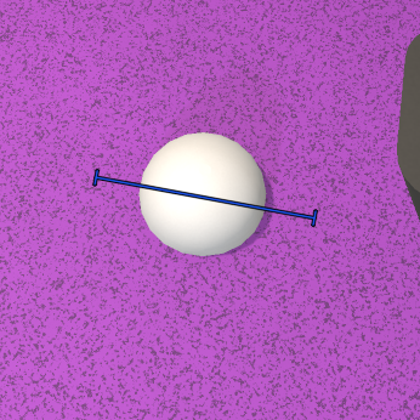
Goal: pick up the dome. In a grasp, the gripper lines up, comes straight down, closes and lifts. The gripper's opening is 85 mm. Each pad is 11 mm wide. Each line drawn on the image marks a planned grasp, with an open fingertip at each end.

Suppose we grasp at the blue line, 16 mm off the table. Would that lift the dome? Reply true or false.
false
